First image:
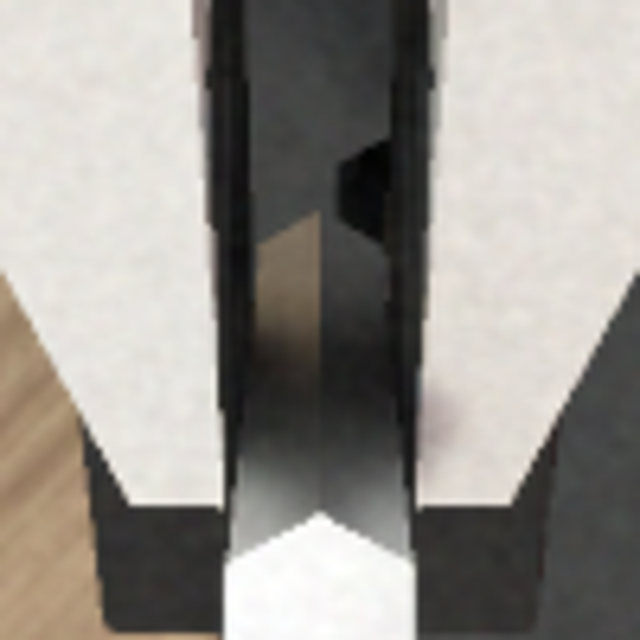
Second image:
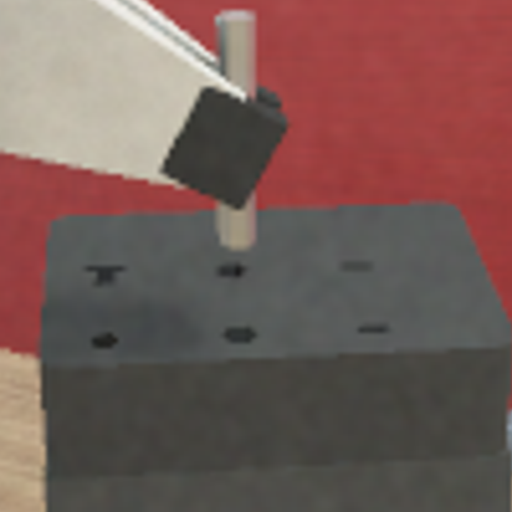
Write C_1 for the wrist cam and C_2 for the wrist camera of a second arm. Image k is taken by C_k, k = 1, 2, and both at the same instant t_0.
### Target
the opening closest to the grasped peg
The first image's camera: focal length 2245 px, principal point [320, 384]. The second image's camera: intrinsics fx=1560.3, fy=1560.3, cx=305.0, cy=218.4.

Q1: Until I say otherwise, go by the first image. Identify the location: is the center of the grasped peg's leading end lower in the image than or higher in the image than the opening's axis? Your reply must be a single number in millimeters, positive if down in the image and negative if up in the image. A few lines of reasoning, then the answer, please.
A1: Tip at [319, 277], opening at [386, 196]
Gap along the axis ≈ 23.6 mm
Pushed straight in, it lands at [353, 186]
Its miss has a component of 8.6 px up in the image
Scale that way ≈ 14.78 px/mm
Offset = 8.6 / 14.78 = 0.6 mm
Final answer: -0.6
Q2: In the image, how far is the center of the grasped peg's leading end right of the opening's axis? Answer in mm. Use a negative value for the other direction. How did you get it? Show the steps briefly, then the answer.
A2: Tip at [319, 277], opening at [386, 196]
Gap along the axis ≈ 23.6 mm
Pushed straight in, it lands at [353, 186]
Its miss has a component of 32.5 px left
Scale that way ≈ 15.06 px/mm
Offset = 32.5 / 15.06 = 2.2 mm
Final answer: -2.2
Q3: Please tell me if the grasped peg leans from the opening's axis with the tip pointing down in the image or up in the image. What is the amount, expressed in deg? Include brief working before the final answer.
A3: Tip at [319, 277]
30 mm back along its center line: [319, 456]
If it were straight, that would be at [254, 452]
The difference has a component of 3.1 px down in the image
At about 21.66 px/mm, that's 3.1 / 21.66 = 0.1 mm
Its back end leans asin(0.1 / 30) = 0° that way
Final answer: 0 degrees
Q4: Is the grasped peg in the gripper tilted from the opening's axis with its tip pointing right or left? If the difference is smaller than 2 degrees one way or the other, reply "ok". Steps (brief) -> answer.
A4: Tip at [319, 277]
30 mm back along its center line: [319, 456]
If it were straight, that would be at [254, 452]
The difference has a component of 65.3 px right
At about 22.81 px/mm, that's 65.3 / 22.81 = 2.9 mm
Its back end leans asin(2.9 / 30) = 6° that way, so its tip points left
Final answer: Left
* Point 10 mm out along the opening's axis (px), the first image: [375, 231]
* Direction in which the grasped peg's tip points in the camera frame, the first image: [0.00, -0.31, 0.95]
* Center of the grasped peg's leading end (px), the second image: [237, 241]
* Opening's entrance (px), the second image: [240, 334]
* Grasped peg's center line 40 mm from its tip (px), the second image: [236, 51]
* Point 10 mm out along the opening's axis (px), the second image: [240, 293]
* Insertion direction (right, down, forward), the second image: [-0.01, 0.89, 0.45]
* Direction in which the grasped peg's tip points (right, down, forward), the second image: [-0.01, 0.93, 0.36]
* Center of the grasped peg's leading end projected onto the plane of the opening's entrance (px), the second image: [238, 340]
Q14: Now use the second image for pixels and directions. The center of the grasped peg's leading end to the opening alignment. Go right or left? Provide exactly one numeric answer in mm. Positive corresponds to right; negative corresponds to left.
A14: 0.4
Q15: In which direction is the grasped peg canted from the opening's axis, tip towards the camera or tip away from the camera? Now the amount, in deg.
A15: Towards, 5 degrees
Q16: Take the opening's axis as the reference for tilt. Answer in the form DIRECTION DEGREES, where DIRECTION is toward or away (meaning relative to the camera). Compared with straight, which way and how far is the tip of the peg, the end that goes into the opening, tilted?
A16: toward 5
